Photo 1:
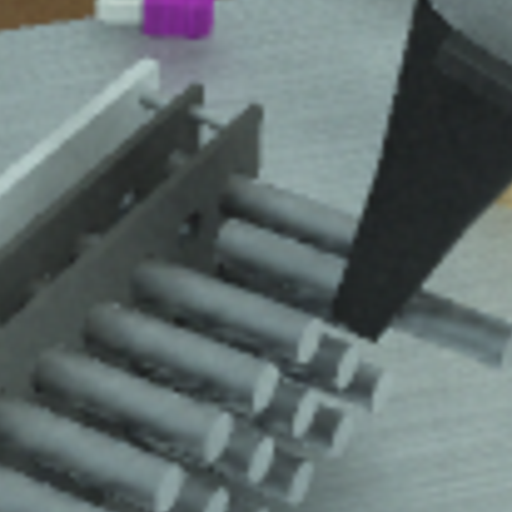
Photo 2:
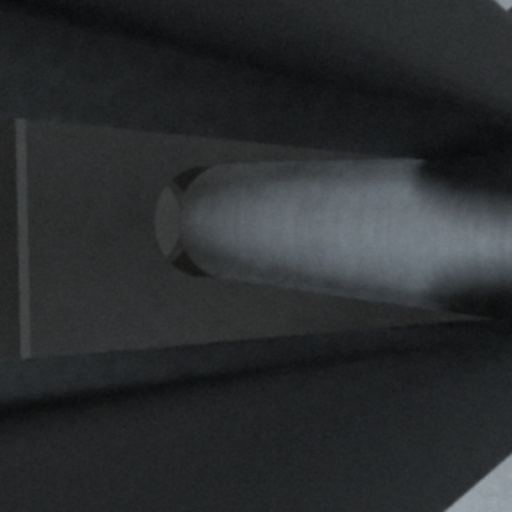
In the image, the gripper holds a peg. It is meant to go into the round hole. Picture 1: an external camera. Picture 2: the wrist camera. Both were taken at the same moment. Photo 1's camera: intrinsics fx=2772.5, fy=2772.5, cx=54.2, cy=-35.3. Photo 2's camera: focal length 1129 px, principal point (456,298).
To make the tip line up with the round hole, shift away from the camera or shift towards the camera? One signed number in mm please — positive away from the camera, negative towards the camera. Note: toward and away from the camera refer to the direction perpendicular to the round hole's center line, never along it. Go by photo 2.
2.5
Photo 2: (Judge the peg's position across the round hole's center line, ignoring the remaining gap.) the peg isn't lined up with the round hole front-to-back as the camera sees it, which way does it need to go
back, away from the camera
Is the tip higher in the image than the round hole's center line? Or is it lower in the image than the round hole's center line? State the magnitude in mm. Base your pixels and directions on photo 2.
higher, 0.2 mm
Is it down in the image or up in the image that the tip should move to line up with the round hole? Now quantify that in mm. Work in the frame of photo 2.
down, 0.2 mm
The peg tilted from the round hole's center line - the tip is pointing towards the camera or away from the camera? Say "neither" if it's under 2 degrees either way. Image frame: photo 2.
neither
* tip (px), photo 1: (226,239)
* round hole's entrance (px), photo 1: (188,235)
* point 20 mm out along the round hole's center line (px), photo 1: (258,260)
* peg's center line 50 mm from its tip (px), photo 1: (406,308)
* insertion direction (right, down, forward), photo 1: [-0.84, -0.27, 0.47]
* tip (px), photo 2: (232,221)
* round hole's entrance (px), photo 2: (208,222)
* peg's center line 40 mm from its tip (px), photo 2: (486,236)
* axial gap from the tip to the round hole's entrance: 10.7 mm
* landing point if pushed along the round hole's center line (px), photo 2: (186,220)
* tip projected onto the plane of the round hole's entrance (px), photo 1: (189,226)
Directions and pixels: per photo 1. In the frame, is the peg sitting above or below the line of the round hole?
Above
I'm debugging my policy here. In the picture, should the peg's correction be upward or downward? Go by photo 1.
Downward
